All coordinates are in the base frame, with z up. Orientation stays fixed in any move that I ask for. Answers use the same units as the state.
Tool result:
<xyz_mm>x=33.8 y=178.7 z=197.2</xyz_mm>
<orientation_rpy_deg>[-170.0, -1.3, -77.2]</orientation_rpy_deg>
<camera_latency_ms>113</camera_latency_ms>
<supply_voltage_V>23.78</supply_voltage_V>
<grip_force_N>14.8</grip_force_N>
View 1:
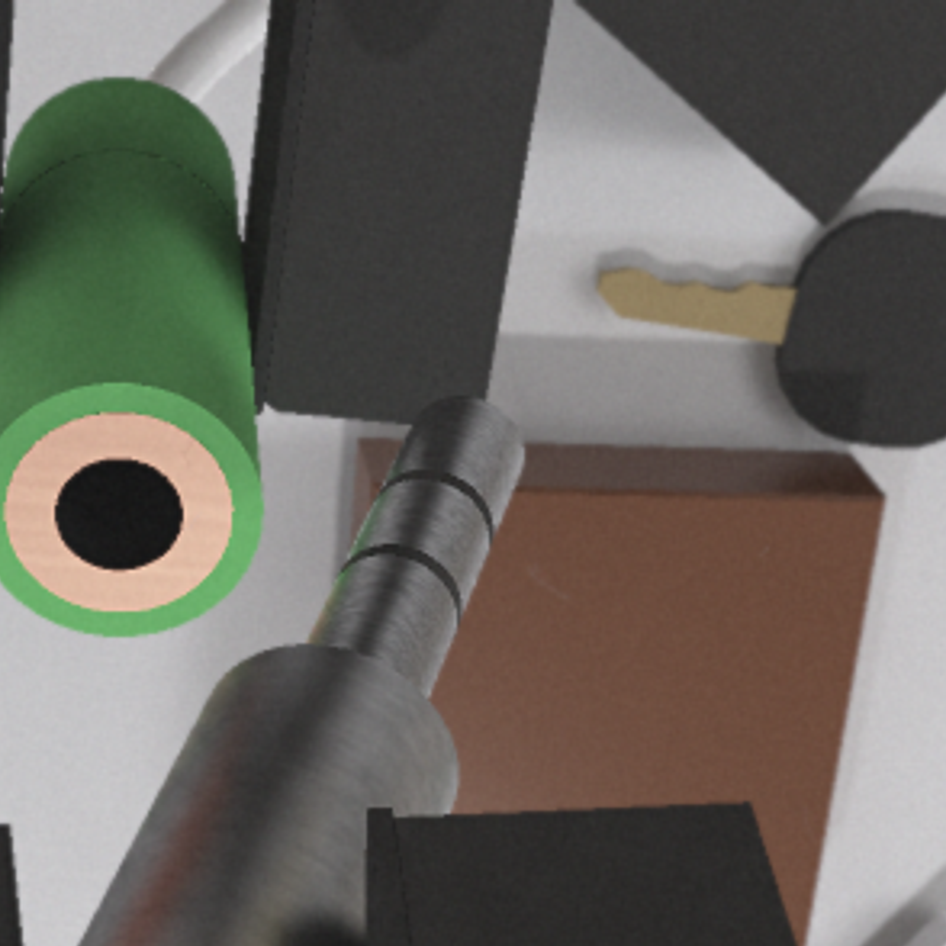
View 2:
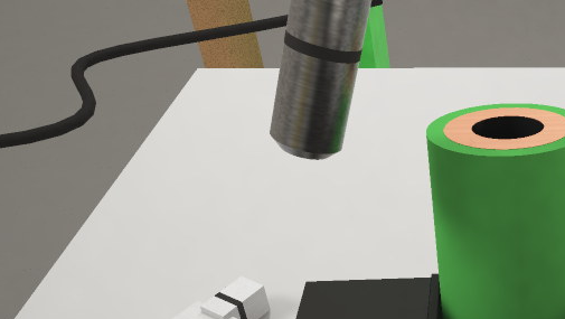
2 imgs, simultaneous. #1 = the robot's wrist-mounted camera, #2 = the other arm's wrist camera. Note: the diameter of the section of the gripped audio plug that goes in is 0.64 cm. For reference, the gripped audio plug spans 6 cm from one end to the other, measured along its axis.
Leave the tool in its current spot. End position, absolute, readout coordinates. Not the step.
x=33.8 y=178.7 z=197.2
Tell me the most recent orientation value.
[-170.0, -1.3, -77.2]
